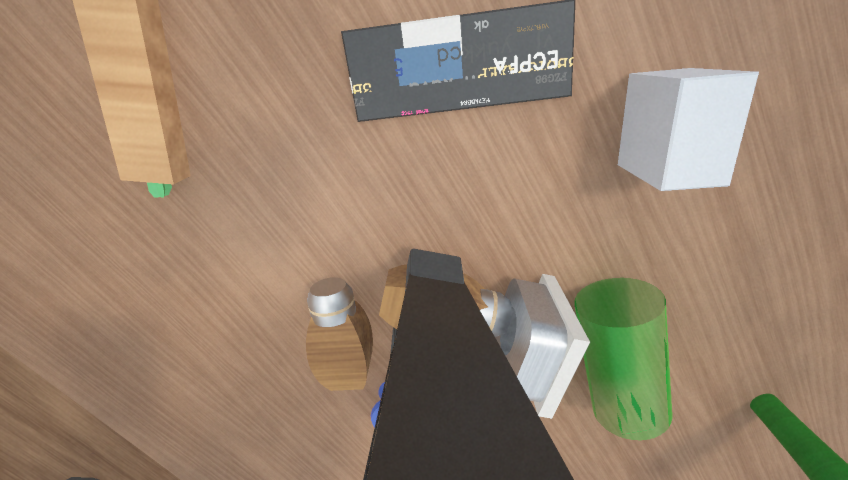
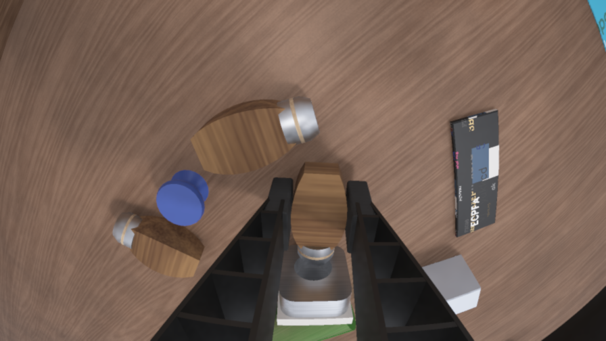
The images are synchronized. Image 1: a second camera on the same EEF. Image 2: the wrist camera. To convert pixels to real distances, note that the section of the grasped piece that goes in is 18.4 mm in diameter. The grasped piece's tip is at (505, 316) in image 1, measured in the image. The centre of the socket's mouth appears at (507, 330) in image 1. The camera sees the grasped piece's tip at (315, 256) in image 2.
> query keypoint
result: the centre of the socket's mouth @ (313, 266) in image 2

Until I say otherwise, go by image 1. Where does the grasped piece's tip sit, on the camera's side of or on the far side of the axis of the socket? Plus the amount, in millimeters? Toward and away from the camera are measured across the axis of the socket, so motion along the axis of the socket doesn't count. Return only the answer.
5 mm to the far side
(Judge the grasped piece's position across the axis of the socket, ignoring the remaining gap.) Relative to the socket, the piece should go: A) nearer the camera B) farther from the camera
A
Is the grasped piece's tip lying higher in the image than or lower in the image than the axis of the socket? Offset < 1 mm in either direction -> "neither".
Higher
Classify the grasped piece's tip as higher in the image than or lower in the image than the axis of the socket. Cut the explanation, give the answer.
Higher
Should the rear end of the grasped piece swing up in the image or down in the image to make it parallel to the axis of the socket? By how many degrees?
1° down
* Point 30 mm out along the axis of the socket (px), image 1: (432, 316)
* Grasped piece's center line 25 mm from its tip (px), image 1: (445, 304)
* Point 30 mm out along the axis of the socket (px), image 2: (315, 217)
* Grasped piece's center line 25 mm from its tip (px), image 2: (318, 217)
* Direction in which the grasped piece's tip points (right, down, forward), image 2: [-0.03, 0.89, 0.45]
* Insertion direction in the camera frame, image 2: [-0.02, 0.89, 0.45]
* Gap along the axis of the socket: 0 mm
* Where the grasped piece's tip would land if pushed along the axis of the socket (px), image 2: (315, 257)
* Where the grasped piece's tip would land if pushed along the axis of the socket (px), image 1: (506, 316)
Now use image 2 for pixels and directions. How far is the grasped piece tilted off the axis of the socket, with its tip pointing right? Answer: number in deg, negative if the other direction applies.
-1
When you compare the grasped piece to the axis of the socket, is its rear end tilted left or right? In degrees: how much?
1° right
